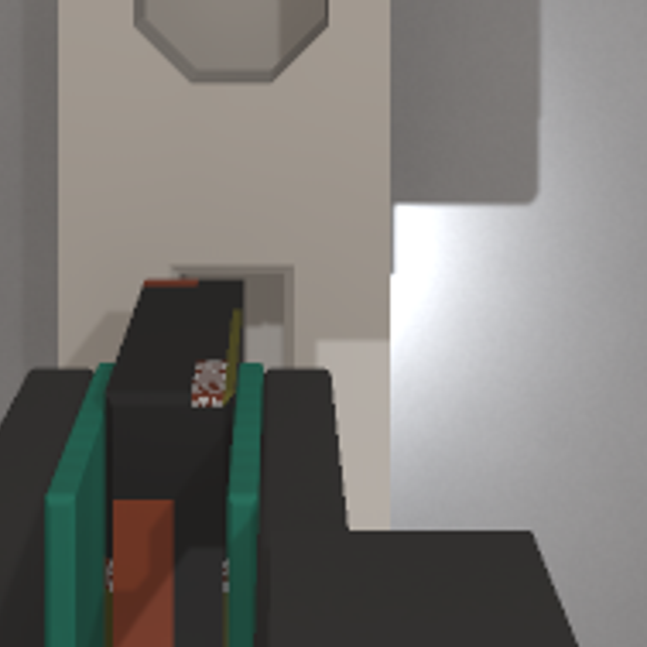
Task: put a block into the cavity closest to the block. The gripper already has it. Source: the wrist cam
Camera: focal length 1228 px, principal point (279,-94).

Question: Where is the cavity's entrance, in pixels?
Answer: (231,382)

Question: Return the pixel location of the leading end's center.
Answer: (195,384)

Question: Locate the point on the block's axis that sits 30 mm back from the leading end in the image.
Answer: (172,516)

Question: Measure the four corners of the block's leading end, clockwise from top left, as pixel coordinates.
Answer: (153,284), (237,284), (237,484), (153,484)

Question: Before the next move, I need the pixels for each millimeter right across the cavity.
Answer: 8.2

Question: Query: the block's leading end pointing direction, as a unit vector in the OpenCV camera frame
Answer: [0.00, 0.00, 1.00]

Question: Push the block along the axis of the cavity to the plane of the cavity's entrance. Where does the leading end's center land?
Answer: (201,351)

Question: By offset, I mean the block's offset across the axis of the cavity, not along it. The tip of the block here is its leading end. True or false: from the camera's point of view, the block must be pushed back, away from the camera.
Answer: True

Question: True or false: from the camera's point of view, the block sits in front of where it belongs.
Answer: True

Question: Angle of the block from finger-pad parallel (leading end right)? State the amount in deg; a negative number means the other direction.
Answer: 0.0

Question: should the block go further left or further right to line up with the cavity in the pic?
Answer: further right

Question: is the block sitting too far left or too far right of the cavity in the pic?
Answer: too far left
